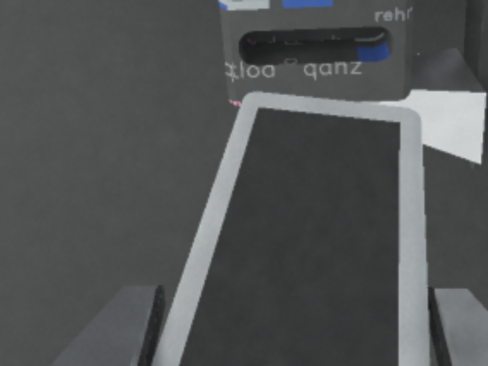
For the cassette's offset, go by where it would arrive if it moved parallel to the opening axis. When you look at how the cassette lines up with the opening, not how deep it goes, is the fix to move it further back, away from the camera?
No

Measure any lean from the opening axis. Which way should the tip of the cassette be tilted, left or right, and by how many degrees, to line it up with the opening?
Left, 9.7 degrees

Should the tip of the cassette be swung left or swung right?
It should be swung left.

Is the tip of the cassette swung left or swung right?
It's swung right.

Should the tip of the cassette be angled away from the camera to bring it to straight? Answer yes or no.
yes

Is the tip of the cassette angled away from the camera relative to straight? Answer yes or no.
no

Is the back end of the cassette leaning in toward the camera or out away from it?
away

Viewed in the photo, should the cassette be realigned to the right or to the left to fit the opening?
Left

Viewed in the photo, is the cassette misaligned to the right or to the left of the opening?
Right

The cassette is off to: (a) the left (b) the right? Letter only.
b

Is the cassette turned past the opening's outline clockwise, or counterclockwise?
clockwise

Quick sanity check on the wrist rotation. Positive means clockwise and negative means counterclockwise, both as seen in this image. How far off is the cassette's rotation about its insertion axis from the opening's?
2.6°
